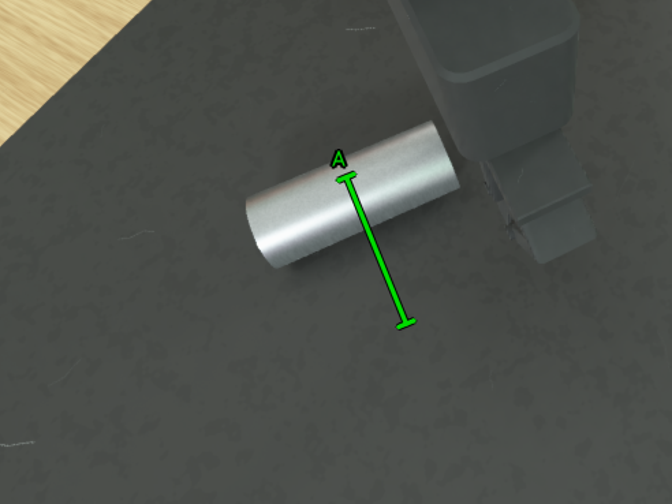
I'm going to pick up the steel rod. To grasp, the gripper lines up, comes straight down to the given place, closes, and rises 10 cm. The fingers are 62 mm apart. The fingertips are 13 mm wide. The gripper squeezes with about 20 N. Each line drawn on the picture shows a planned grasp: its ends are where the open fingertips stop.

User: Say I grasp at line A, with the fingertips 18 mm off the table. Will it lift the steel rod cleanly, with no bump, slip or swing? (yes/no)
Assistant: no
